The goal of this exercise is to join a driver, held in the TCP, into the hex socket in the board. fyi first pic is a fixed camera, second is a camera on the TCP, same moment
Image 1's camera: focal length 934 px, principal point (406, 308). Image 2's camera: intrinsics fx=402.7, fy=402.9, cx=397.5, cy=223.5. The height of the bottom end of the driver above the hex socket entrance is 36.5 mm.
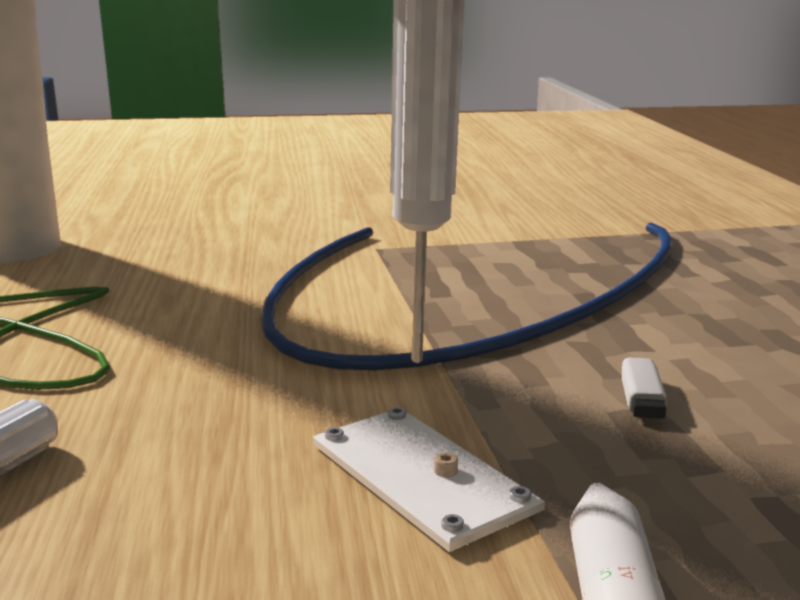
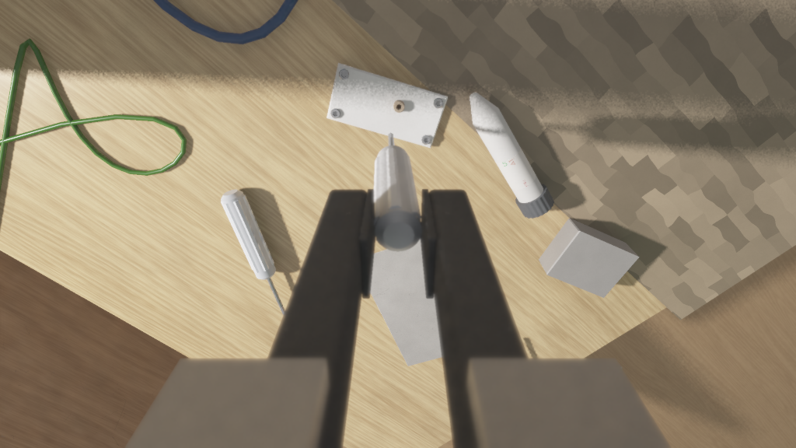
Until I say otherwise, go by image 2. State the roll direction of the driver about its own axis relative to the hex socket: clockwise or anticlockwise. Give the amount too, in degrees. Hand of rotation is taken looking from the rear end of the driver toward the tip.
Hard to tell from this view: somewhere between 2° anticlockwise and 34° anticlockwise. I'd look again from closer, or from another side.

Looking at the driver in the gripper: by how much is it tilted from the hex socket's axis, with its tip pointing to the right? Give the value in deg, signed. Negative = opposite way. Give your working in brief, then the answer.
Tip at (390, 135)
50 mm back along its center line: (392, 163)
If it were straight, that would be at (389, 162)
The difference has a component of 3.8 px to the right
At about 1.97 px/mm, that's 3.8 / 1.97 = 1.9 mm
Its rear end leans asin(1.9 / 50) = 2° that way, so its tip points to the left
=> -2

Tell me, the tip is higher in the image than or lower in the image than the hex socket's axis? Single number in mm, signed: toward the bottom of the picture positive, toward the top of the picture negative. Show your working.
Tip at (390, 135), hex socket at (399, 107)
Gap along the axis ≈ 36.5 mm
Pushed straight in, it lands at (391, 120)
Its miss has a component of 13.7 px toward the bottom of the picture
Scale that way ≈ 1.46 px/mm
Offset = 13.7 / 1.46 = 9.4 mm
=> 9.4

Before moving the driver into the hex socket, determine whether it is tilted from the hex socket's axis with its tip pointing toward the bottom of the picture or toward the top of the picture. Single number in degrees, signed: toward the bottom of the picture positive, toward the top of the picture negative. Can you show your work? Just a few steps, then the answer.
Tip at (390, 135)
50 mm back along its center line: (392, 163)
If it were straight, that would be at (389, 162)
The difference has a component of 1.2 px toward the bottom of the picture
At about 1.88 px/mm, that's 1.2 / 1.88 = 0.6 mm
Its rear end leans asin(0.6 / 50) = 1° that way, so its tip points toward the top of the picture
=> -1
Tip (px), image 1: (417, 360)
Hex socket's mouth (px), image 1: (446, 457)
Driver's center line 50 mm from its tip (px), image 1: (422, 203)
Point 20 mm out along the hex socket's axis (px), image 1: (447, 402)
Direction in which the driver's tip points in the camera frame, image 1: [-0.03, 0.92, 0.39]
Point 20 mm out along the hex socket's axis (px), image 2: (399, 113)
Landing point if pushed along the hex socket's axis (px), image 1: (416, 464)
